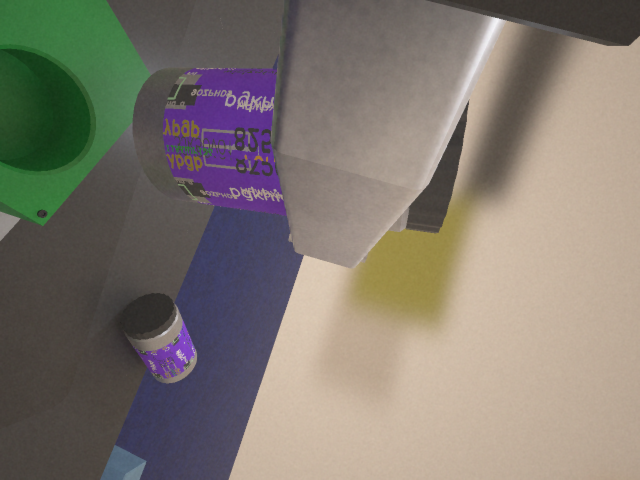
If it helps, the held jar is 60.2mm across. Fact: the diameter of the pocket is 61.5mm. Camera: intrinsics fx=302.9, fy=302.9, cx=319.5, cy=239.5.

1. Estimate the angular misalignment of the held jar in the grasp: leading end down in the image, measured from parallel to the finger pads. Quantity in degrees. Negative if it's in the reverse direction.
2
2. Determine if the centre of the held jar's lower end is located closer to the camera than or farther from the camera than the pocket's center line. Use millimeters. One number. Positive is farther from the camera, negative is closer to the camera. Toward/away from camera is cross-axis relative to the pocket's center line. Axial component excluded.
3.2
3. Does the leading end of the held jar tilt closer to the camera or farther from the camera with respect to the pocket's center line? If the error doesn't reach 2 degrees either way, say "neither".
neither
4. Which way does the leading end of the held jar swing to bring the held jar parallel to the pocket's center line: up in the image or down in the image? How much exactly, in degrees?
6 degrees up
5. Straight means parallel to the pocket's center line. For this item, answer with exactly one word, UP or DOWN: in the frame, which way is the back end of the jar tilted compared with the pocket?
UP
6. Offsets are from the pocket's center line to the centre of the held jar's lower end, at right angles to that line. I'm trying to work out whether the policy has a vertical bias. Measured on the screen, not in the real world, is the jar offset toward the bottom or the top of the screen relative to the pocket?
Top
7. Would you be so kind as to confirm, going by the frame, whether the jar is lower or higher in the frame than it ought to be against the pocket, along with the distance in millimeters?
Higher, 4.8 mm
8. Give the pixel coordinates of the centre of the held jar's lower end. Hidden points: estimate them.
(182, 138)
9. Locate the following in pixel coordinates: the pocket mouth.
(38, 115)
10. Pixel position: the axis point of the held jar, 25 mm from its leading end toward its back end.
(227, 142)
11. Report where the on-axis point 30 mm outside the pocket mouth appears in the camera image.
(80, 125)
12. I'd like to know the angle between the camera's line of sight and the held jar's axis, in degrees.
50
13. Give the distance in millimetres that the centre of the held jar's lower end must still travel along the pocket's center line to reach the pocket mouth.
89.2 mm
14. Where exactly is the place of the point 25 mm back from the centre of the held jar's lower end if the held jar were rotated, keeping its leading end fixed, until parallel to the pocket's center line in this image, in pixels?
(227, 148)
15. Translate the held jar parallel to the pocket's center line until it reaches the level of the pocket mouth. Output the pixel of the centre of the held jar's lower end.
(45, 107)
